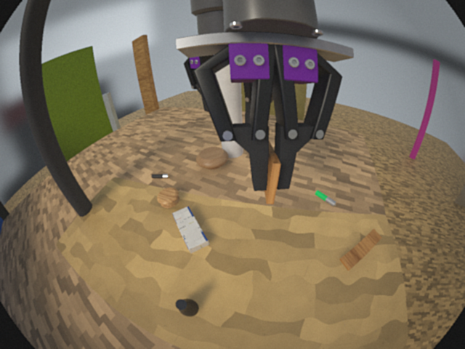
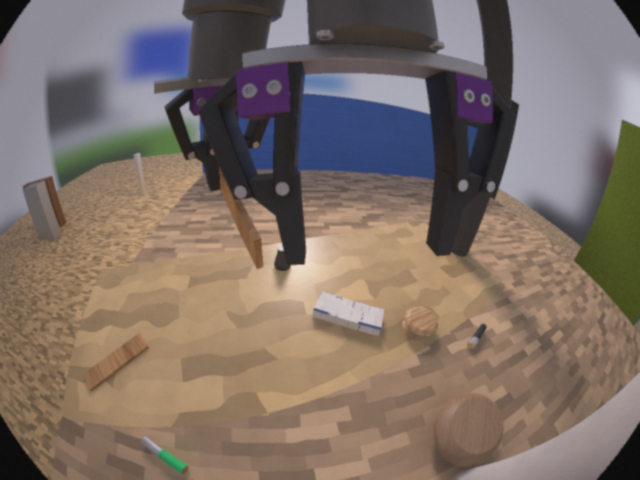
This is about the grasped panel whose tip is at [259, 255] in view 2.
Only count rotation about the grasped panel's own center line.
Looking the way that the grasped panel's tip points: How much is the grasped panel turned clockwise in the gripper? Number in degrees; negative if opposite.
5
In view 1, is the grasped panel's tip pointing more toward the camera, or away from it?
away
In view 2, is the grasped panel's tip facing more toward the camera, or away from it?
toward
